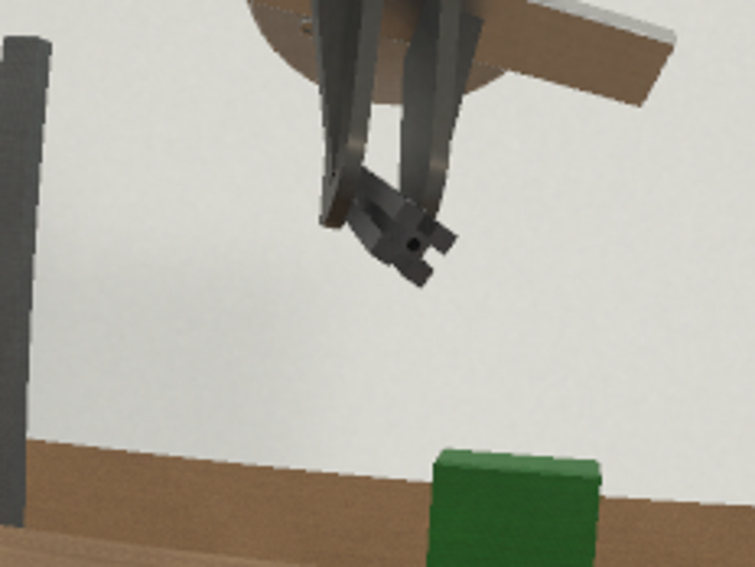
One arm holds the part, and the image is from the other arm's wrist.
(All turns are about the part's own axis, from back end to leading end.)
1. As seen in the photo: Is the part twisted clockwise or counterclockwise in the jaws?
clockwise
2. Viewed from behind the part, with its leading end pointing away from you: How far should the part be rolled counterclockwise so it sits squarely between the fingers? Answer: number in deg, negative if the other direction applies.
-21
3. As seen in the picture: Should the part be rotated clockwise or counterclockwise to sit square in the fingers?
counterclockwise
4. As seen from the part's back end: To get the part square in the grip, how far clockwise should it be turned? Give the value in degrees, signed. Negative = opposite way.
21
